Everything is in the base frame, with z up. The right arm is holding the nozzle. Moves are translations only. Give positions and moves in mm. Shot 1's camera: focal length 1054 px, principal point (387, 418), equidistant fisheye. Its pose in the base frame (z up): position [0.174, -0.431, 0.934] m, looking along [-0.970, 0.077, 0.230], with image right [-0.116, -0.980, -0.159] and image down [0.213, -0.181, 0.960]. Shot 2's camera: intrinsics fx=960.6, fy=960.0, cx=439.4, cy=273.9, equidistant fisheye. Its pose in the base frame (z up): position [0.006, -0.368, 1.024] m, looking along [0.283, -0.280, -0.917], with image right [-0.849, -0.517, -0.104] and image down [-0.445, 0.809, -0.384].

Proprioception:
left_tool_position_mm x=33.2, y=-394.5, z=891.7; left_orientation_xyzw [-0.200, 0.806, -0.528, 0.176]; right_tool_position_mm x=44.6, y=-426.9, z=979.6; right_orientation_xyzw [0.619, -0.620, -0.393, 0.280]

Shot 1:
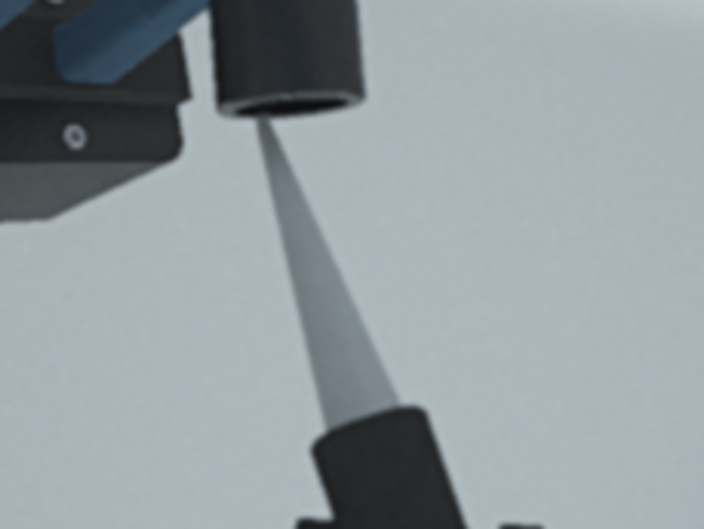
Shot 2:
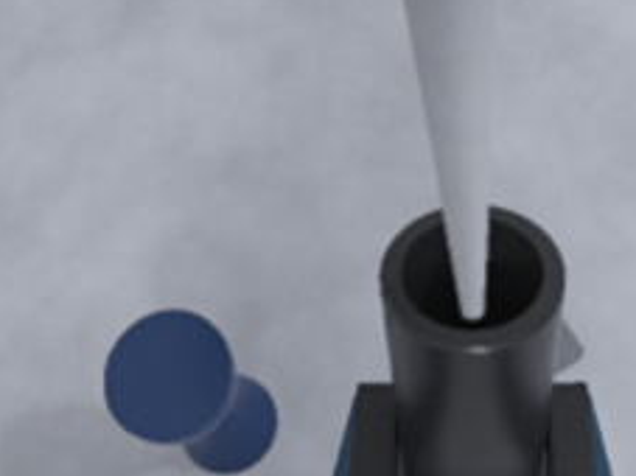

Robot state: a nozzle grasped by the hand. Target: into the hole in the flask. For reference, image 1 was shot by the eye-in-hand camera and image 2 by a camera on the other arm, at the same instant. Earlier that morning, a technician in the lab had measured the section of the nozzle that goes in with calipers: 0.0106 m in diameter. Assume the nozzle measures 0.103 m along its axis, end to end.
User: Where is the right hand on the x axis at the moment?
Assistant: 44.6
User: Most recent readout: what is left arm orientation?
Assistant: [-0.200, 0.806, -0.528, 0.176]
